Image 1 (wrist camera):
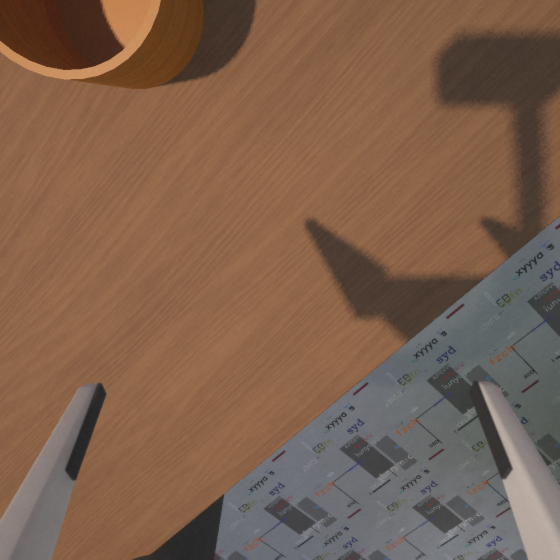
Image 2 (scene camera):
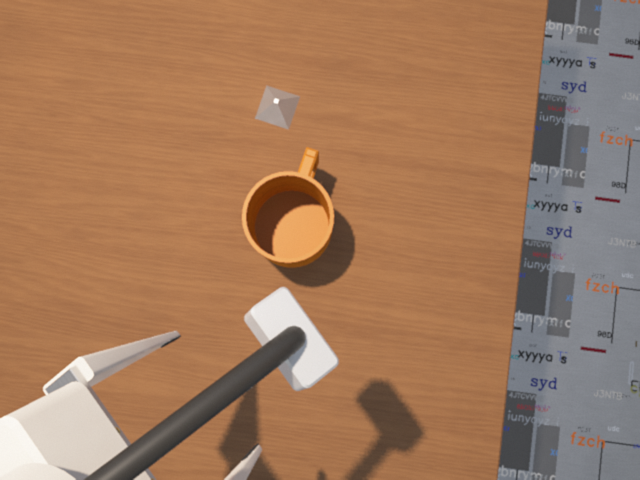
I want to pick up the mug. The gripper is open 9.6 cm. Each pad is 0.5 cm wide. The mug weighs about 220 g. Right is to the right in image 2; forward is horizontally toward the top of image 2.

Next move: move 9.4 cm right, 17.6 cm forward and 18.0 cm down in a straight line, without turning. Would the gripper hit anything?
Yes
